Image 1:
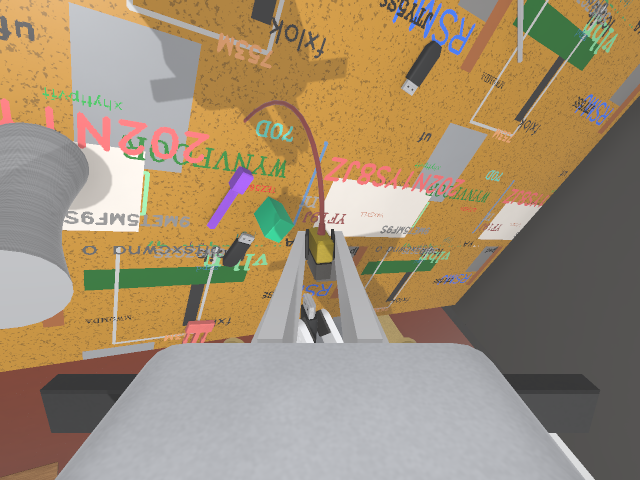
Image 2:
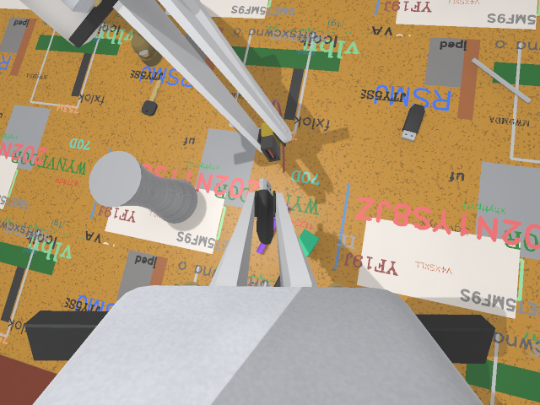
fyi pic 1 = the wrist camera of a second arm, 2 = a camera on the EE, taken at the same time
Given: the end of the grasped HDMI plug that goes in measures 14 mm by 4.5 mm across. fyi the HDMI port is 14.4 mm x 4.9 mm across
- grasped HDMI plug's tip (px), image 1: [310, 300]
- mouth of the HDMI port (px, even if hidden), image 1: [318, 270]
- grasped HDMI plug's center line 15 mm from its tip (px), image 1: [308, 318]
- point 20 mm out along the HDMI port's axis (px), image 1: [316, 297]
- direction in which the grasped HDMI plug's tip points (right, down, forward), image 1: [0.07, -0.87, -0.49]
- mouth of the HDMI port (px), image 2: [271, 154]
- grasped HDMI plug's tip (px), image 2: [266, 182]
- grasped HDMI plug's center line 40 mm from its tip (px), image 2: [265, 237]
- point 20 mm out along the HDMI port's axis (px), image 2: [270, 179]
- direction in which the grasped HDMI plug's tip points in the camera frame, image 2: [0.01, -0.92, 0.39]
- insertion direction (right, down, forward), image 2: [0.01, -0.92, 0.39]
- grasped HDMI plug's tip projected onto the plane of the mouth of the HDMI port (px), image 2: [266, 155]
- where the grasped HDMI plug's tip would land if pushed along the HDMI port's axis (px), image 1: [312, 270]

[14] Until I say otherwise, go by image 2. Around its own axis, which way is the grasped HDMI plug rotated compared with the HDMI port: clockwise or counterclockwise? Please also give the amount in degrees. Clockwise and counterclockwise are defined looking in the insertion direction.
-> clockwise, 2 degrees

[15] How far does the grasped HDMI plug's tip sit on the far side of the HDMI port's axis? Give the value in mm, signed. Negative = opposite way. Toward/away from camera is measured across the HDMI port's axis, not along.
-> 2

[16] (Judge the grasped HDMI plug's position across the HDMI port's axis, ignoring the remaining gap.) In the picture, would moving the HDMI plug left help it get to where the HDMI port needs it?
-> No

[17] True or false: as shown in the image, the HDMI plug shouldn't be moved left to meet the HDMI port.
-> True
